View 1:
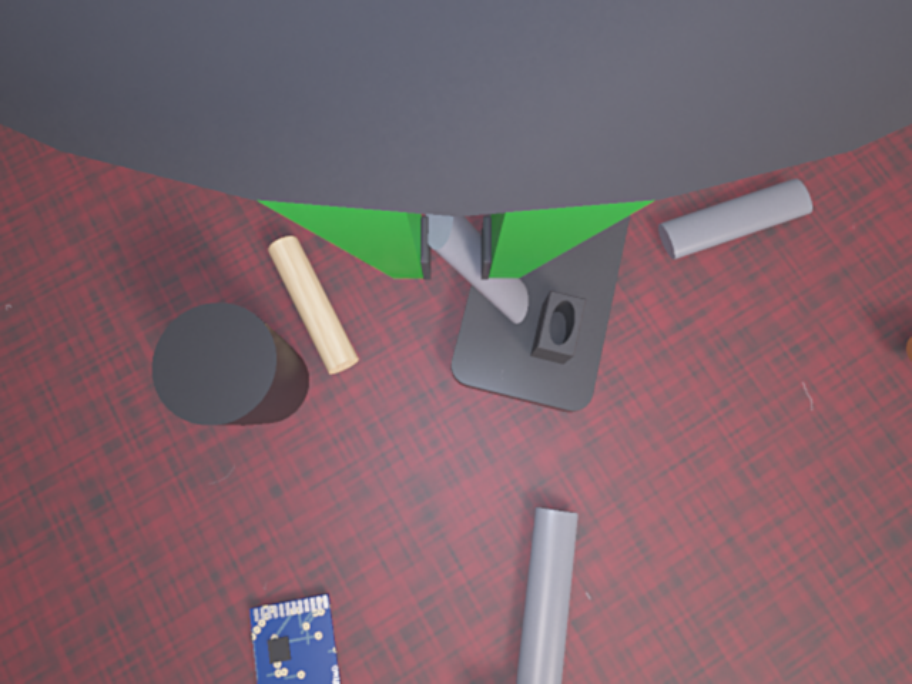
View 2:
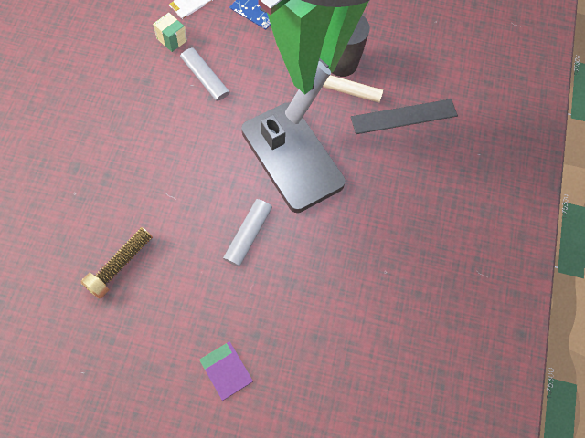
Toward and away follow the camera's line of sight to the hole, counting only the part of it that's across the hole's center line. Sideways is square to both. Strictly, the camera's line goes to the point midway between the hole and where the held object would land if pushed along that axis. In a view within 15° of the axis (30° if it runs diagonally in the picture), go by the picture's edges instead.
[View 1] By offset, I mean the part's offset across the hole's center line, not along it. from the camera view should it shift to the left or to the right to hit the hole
to the right
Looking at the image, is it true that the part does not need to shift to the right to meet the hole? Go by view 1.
No
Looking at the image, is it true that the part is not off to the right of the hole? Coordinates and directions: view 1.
Yes
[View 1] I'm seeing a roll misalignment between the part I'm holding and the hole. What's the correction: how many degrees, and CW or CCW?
14° CW
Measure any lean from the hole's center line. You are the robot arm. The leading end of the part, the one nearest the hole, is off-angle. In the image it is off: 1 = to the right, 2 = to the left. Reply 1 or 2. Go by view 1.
1
